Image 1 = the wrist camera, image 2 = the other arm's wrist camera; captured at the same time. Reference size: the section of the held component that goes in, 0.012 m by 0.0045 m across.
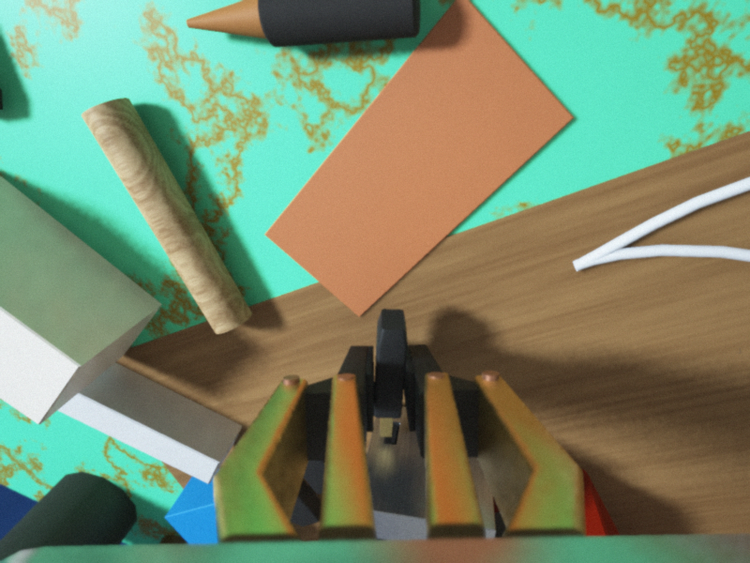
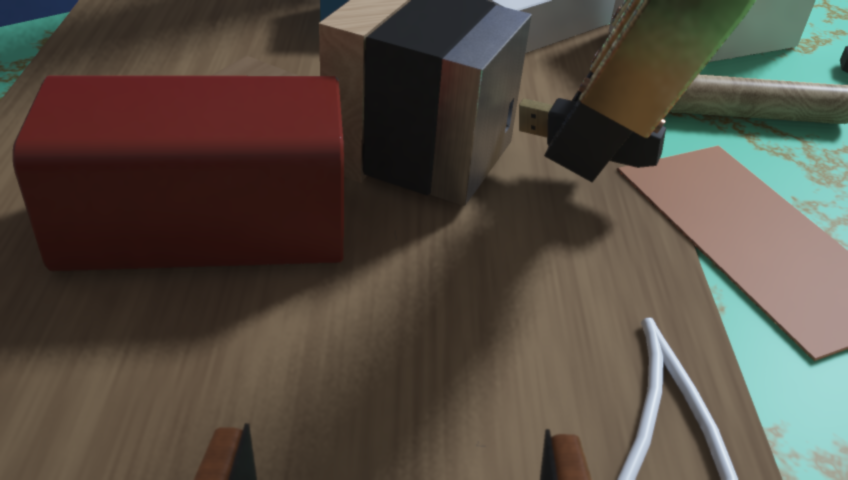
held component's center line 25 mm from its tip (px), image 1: [389, 377]
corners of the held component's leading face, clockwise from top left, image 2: [523, 97], [523, 124], [518, 131], [518, 105]
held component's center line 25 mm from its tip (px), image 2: [587, 130]
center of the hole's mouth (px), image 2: [509, 115]
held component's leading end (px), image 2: [520, 114]
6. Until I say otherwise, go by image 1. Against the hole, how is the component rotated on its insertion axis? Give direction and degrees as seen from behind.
Anticlockwise 9°
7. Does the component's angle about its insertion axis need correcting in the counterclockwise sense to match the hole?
No.
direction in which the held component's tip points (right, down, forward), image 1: [-0.04, 0.85, 0.52]
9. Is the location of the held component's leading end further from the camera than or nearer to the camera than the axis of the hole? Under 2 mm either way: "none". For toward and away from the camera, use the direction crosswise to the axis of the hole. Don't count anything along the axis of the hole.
none
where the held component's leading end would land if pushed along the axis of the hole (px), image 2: [512, 112]
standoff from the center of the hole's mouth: 3.4 mm
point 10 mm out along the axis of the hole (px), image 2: [535, 122]
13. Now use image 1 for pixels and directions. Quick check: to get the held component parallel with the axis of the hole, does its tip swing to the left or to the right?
right
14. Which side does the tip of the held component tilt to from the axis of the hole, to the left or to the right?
left
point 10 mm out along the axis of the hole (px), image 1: [392, 413]
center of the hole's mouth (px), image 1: [392, 432]
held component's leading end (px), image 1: [385, 424]
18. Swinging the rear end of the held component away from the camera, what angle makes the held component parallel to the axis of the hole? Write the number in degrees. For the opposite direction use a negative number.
5
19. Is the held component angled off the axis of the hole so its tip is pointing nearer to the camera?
no
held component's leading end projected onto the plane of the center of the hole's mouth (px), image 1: [385, 431]
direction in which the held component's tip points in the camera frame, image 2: [-0.89, -0.27, 0.37]
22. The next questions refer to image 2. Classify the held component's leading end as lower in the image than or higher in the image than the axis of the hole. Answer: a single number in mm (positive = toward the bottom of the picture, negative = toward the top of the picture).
-1.3
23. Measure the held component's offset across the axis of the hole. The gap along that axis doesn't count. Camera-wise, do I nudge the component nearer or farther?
nearer
